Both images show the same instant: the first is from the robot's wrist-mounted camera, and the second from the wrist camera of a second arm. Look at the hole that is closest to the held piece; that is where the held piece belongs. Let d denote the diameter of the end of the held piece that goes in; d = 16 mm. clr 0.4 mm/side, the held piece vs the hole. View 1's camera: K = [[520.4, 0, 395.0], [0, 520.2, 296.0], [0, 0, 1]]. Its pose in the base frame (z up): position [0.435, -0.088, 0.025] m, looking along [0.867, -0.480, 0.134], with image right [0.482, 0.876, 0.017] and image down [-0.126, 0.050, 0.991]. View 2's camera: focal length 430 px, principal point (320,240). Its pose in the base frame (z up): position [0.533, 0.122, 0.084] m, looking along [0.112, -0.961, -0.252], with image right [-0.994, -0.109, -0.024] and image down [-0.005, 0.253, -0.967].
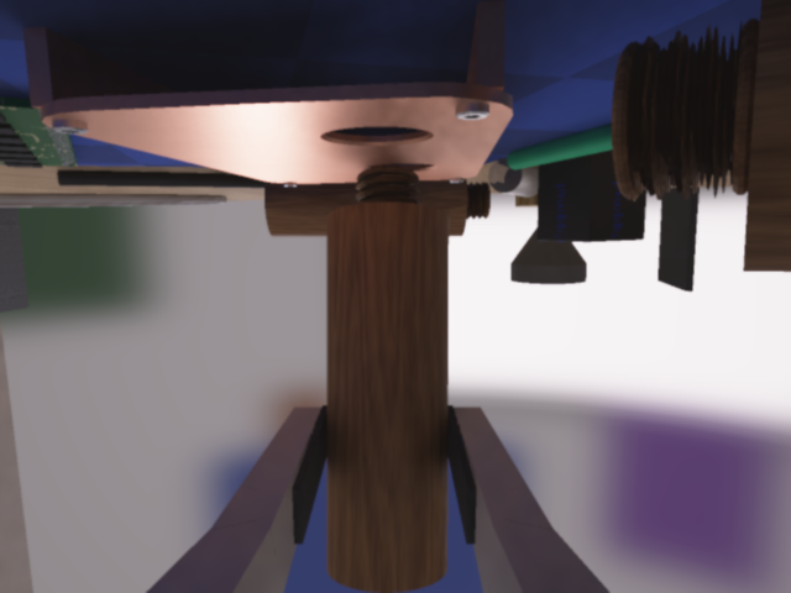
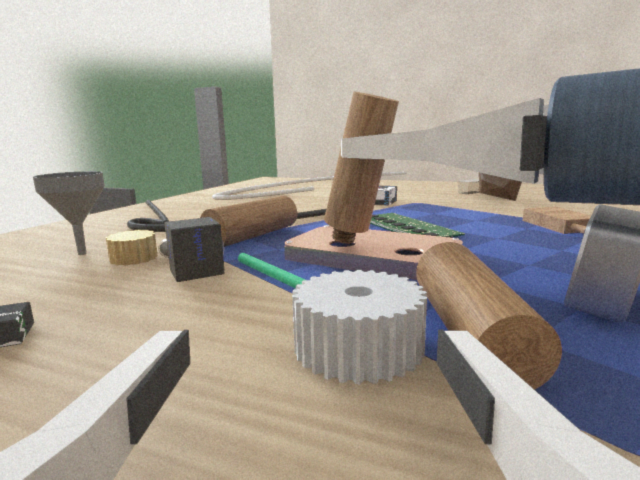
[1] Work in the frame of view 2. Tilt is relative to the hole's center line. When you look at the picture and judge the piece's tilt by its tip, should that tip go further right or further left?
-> The tip should go further right.
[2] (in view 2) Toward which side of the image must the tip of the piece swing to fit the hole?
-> Right
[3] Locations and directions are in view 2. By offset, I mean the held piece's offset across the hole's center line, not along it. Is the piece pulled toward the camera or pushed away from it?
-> pushed
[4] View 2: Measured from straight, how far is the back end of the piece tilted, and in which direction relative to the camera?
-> 7°, toward the camera
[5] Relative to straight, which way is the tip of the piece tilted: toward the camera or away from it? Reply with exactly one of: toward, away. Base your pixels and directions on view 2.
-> away
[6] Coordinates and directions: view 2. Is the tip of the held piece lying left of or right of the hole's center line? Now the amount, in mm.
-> Right, 0.4 mm
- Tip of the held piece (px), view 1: (388,177)
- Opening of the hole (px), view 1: (401,167)
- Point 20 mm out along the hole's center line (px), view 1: (402,250)
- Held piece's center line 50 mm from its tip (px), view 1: (387,382)
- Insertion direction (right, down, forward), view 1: [-0.02, -0.99, -0.13]
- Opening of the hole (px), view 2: (342,243)
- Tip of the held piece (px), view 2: (342,238)
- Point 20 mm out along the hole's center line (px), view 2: (342,213)
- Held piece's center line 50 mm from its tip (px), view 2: (360,165)
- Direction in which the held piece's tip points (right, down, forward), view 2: [-0.19, 0.91, 0.37]
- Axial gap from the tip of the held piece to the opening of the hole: 2.0 mm
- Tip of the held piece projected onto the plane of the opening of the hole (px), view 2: (343,241)
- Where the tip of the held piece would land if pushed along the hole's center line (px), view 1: (387,168)
